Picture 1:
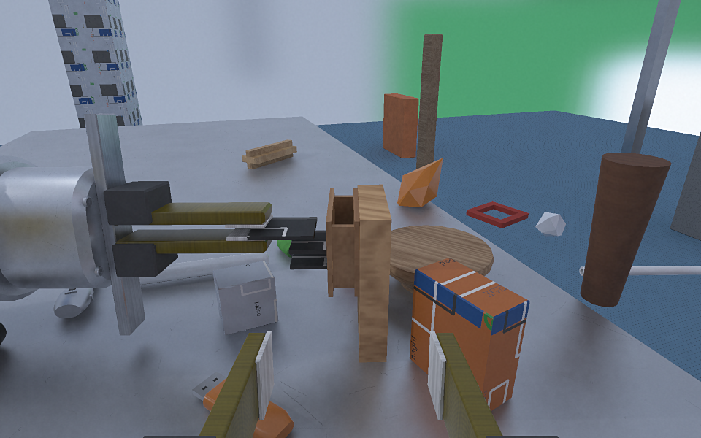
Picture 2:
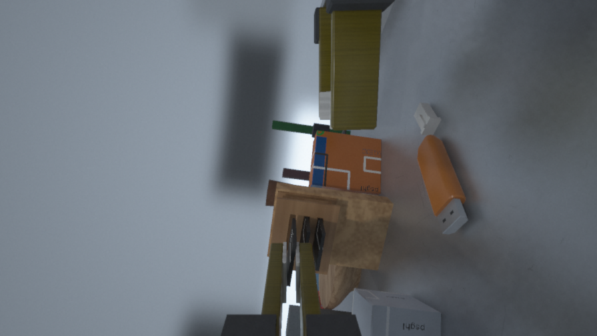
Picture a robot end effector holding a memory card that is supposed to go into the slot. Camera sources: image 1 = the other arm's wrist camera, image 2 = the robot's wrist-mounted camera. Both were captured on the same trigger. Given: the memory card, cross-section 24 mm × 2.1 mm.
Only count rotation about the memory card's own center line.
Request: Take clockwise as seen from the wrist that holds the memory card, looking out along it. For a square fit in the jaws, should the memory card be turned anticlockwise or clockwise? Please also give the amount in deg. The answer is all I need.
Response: 8° anticlockwise
